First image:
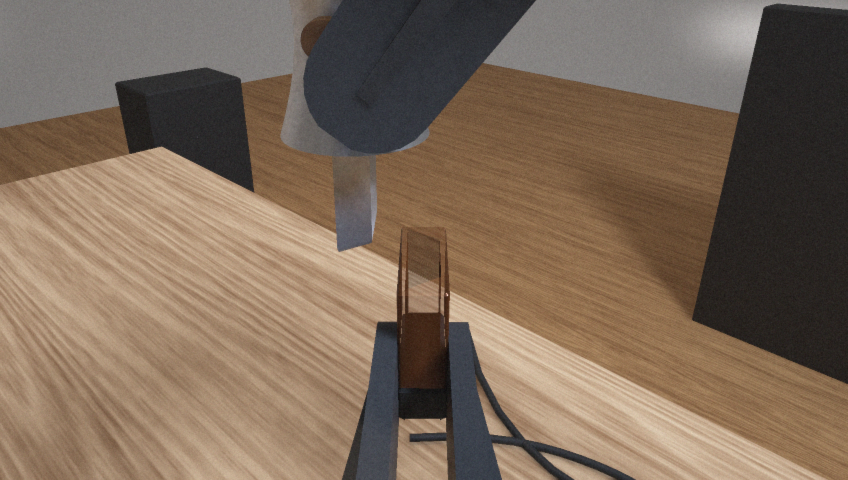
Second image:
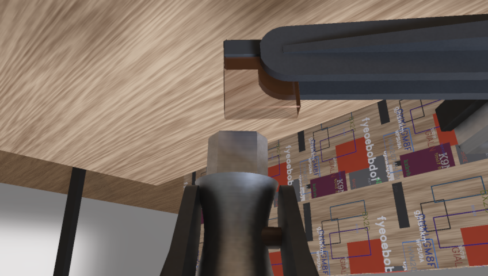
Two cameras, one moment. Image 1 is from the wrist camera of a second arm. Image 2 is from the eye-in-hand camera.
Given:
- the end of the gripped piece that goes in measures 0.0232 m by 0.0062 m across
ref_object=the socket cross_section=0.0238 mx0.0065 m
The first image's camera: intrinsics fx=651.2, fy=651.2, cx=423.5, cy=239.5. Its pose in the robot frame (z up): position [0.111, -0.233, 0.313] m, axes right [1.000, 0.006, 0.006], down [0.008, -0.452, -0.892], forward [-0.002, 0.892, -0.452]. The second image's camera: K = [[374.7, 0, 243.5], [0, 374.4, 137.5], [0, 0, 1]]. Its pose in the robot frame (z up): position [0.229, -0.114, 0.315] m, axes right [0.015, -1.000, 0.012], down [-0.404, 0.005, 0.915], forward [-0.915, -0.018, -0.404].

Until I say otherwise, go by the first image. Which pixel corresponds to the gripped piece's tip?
(359,228)

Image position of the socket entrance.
(423,256)

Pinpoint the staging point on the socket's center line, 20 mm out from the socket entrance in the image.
(424,159)

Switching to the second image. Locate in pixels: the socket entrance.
(261,113)

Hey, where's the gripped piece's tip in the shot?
(237,133)

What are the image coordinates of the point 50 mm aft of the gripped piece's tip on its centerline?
(234,271)

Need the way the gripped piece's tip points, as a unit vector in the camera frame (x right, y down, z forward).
[0.01, -0.91, 0.40]

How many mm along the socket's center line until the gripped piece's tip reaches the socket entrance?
1.8 mm

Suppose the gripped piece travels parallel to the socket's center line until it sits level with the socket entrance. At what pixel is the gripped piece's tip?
(237,129)

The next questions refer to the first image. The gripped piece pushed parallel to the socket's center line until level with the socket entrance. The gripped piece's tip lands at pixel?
(360,236)

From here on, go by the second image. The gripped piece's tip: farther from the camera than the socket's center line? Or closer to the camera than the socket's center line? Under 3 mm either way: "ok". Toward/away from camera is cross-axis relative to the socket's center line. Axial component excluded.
Farther

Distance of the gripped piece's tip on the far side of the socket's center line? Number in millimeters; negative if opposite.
12.6

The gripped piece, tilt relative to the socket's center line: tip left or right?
Right

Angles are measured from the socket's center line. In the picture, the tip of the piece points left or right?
right

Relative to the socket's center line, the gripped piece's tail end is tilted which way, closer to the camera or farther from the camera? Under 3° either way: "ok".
ok

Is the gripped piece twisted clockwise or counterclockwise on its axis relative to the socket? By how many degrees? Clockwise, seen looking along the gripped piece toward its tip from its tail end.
0°
